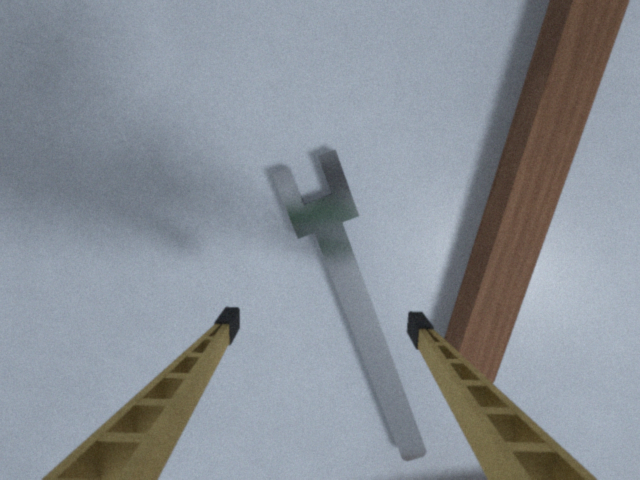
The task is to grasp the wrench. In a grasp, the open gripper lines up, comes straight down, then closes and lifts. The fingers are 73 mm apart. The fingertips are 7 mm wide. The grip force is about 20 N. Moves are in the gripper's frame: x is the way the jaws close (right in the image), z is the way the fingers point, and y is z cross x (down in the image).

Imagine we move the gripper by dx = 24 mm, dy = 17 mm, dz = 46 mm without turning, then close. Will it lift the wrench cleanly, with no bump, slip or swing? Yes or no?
No

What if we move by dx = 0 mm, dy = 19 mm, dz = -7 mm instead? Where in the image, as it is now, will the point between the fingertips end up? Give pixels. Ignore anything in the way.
(322, 369)

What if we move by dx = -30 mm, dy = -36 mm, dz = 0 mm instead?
(254, 237)

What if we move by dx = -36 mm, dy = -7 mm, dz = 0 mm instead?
(242, 303)

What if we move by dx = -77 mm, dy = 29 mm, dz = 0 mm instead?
(152, 375)
